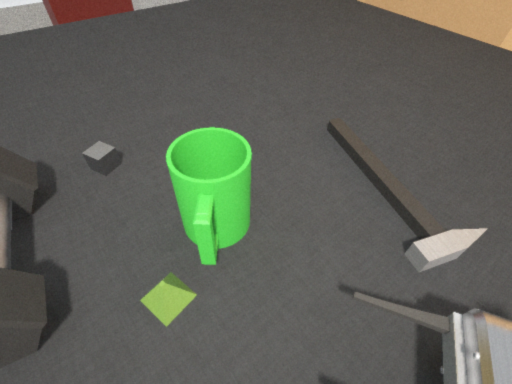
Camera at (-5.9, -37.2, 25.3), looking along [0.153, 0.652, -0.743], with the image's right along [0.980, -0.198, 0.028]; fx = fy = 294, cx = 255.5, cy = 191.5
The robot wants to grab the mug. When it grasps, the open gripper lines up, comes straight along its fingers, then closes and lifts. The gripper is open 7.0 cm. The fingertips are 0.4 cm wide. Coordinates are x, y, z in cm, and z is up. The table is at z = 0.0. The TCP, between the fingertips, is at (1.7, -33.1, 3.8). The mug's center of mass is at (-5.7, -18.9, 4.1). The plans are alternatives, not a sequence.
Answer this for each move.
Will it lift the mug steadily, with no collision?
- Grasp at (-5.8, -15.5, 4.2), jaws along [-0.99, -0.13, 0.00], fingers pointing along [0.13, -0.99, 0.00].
No
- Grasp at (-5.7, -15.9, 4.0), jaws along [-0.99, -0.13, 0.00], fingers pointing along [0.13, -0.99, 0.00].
No
